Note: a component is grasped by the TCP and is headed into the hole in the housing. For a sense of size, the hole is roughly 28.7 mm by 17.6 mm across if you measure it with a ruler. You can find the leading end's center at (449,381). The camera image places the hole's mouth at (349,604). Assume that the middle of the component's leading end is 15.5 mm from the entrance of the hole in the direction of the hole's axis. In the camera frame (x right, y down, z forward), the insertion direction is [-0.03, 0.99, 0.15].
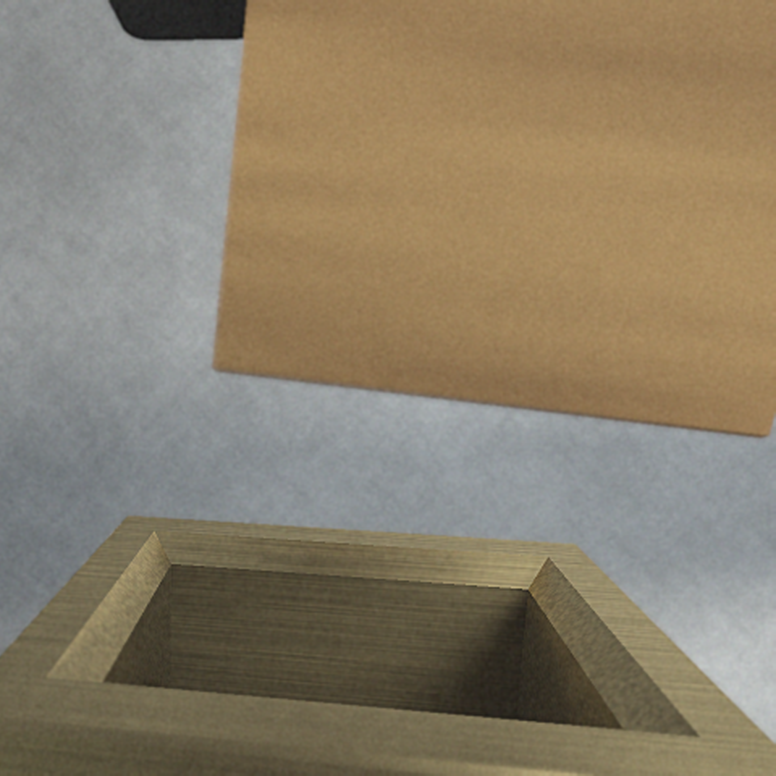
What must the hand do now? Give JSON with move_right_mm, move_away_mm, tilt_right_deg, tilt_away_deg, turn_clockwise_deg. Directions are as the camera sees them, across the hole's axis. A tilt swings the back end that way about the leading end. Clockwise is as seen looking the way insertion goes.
{"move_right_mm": -5.4, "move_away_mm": 1.0, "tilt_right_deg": -5, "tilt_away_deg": 0, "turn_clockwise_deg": 0}

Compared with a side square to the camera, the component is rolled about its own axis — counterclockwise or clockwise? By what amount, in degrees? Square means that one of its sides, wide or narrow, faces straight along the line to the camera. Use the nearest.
12 degrees counterclockwise
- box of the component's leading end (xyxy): [211, 344, 768, 440]
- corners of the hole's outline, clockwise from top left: (171,541), (530,565), (637,707), (95,659)
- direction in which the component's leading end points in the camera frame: [-0.11, 0.98, 0.17]
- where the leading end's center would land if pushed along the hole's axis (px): (432,622)
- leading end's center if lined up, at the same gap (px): (361,375)
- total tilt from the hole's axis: 5 degrees
